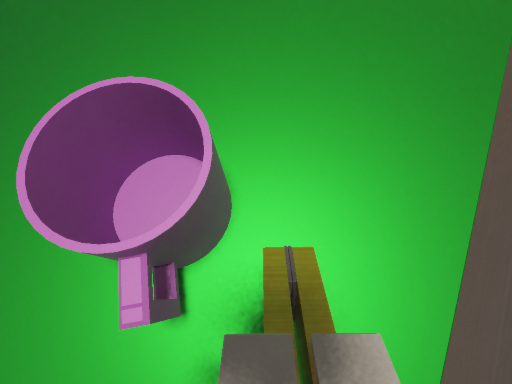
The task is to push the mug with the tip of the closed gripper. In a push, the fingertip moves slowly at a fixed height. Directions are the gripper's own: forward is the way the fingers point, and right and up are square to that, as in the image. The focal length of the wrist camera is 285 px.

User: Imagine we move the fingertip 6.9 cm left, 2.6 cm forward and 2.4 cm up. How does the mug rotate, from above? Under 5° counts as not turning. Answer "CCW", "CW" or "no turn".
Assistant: no turn
